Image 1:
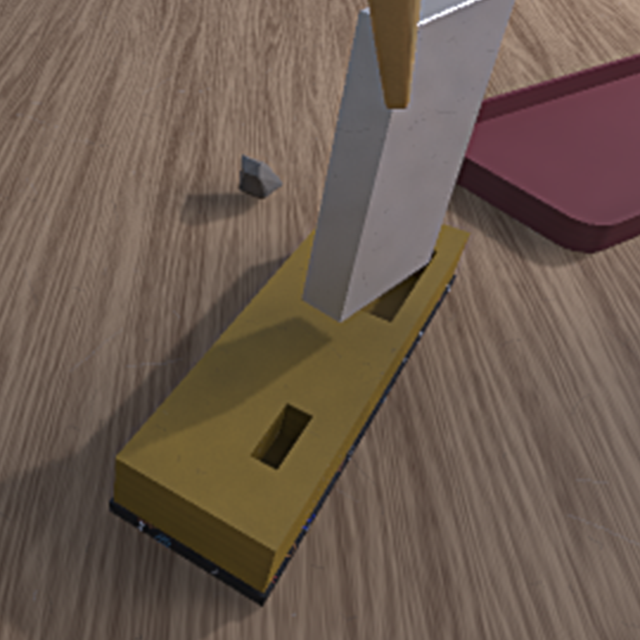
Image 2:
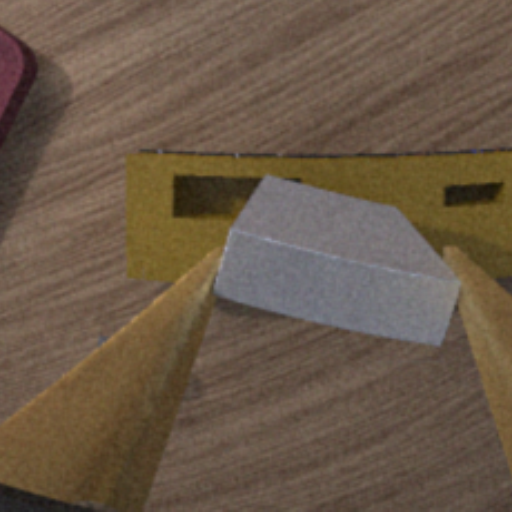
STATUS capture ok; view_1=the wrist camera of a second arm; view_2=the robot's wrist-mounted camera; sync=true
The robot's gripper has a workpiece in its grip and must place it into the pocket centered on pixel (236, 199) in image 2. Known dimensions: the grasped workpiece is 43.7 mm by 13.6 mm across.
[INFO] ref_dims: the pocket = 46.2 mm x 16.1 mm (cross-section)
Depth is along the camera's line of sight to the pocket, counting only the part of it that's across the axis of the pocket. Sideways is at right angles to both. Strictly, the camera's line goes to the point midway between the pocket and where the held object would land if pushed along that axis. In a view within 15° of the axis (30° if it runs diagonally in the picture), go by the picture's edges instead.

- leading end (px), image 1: (366, 281)
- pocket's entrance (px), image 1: (391, 276)
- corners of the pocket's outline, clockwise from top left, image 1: (392, 235), (437, 251), (391, 322), (342, 303)
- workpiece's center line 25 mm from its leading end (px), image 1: (385, 211)
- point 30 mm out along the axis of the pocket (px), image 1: (416, 202)
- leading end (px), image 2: (326, 211)
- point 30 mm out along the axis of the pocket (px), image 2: (224, 211)
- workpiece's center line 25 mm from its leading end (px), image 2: (328, 227)
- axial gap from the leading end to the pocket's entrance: 18.1 mm
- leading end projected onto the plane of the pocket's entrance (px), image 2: (324, 204)
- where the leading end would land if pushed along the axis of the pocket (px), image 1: (353, 324)
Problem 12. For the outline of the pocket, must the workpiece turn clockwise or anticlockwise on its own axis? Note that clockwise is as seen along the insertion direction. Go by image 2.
anticlockwise
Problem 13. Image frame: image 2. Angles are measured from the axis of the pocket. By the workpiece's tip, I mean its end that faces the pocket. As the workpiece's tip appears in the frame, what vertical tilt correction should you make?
Tip tilted down
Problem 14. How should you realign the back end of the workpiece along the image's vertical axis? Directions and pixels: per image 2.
Tilt it up
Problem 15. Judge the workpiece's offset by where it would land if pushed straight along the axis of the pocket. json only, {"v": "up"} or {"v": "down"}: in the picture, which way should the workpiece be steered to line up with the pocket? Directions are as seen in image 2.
{"v": "up"}
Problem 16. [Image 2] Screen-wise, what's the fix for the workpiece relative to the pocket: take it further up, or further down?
Take it further up on the screen.
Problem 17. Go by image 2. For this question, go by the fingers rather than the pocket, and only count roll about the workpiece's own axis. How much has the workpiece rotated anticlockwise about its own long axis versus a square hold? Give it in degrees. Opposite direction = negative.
-15
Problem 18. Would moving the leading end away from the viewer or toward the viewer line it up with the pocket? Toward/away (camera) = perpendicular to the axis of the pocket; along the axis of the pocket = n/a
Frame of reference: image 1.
away
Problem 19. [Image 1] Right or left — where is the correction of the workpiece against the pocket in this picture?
Right
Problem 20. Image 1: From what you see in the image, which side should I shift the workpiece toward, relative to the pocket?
The right
